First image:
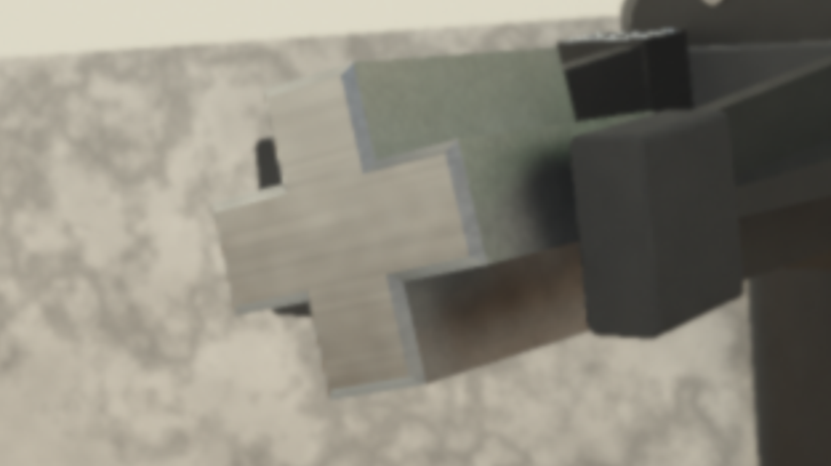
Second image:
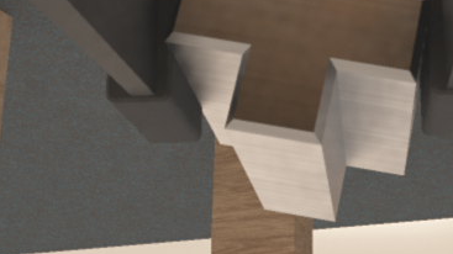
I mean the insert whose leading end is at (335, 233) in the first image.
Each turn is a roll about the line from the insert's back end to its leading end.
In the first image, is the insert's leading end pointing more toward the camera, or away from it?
toward
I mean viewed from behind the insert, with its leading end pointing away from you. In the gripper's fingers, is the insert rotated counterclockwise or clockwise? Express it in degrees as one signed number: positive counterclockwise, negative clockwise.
-12
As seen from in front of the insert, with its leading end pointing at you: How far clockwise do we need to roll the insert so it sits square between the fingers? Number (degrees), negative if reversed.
12
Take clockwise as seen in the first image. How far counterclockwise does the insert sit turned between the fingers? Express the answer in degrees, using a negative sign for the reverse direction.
12
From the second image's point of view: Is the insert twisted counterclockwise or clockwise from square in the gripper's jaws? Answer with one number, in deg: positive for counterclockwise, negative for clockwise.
-12
